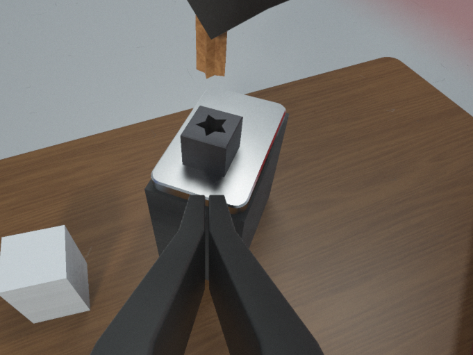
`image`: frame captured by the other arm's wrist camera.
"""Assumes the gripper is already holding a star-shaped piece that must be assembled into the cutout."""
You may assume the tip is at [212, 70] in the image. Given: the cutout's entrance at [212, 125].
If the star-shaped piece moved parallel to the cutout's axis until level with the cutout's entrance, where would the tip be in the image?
[211, 124]
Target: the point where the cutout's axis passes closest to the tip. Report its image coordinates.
[213, 70]
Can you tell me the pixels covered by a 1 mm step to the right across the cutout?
2.5
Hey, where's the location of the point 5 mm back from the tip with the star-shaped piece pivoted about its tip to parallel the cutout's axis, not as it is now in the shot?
[212, 56]
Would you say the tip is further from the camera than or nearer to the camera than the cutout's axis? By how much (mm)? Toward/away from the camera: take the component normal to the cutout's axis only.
0 mm
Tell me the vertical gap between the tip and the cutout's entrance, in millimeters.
23
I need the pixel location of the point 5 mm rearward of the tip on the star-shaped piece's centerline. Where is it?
[212, 56]
